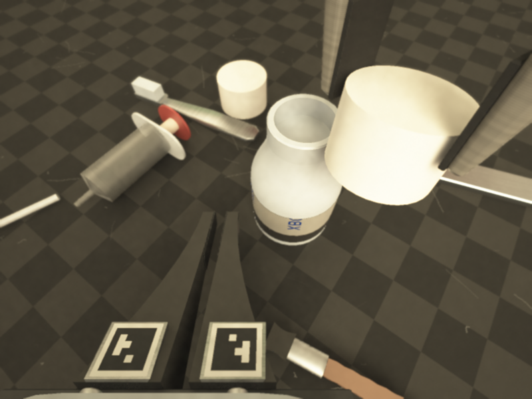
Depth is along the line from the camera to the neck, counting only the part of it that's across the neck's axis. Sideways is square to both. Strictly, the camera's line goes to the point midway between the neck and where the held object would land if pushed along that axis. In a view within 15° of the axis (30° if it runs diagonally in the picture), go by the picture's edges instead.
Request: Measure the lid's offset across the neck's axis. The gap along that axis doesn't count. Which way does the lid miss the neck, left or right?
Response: right
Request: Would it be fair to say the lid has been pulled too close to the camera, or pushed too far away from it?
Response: pulled
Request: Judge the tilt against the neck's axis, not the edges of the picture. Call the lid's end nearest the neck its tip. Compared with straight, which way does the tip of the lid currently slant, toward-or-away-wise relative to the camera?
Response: Toward the camera
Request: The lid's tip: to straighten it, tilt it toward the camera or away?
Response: Away, by 12°.
